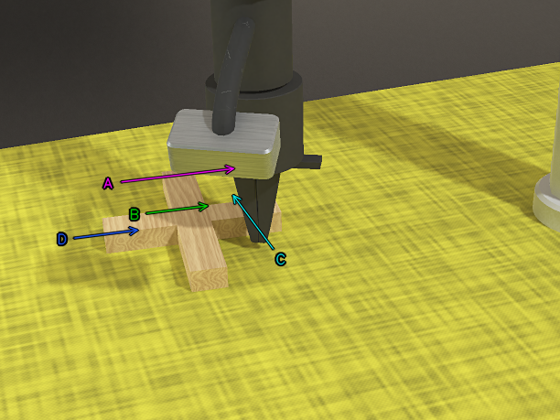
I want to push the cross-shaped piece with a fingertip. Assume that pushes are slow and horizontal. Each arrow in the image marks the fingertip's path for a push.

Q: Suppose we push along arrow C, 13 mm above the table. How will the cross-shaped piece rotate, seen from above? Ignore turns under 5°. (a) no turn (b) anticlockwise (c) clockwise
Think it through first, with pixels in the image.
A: The push goes from (273, 248) to (233, 195).
In the image, it goes mostly up.
The center of mass is at (192, 224). Projected to the push's height, it's at (191, 220).
The push's line passes right of the center of mass.
Pushing up, right of the center of mass, turns it counterclockwise.
Answer: b
